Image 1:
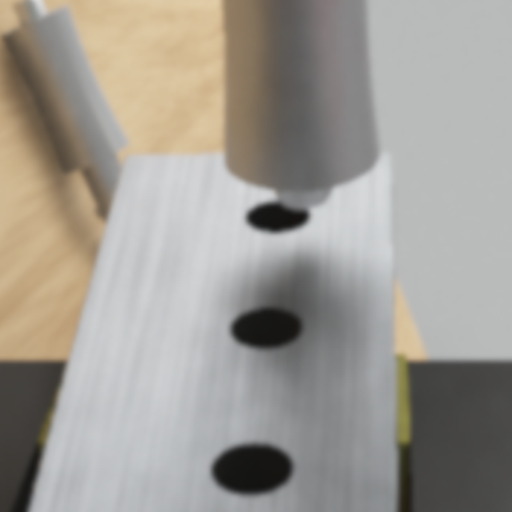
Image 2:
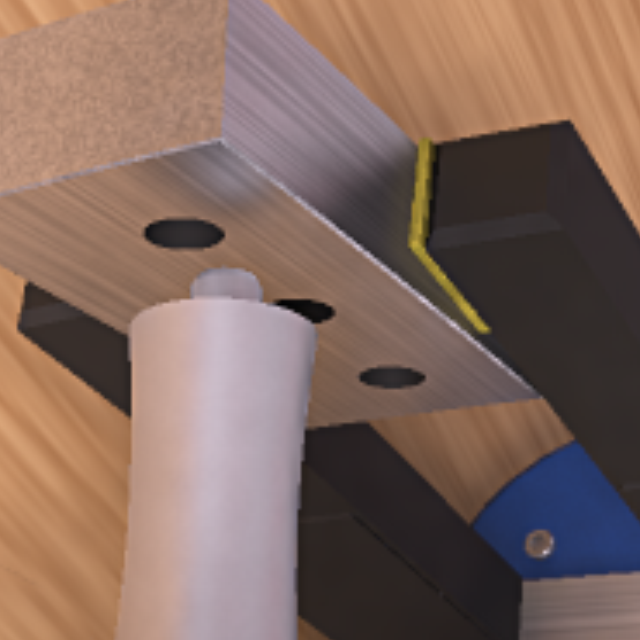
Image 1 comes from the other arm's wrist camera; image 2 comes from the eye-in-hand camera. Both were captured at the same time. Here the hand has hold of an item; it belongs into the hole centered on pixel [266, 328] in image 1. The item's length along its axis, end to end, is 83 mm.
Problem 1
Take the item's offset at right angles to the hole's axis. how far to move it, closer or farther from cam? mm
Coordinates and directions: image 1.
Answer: closer, 18.1 mm

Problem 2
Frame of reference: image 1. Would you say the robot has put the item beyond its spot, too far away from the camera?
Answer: Yes

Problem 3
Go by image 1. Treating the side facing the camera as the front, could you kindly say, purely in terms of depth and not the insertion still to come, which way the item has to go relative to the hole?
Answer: Toward the front

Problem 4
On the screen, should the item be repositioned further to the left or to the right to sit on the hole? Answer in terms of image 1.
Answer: It should be repositioned further to the left.

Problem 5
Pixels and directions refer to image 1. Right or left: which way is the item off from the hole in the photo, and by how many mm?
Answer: Right, 4.3 mm

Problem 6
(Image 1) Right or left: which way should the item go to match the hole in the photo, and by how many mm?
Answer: Left, 4.3 mm
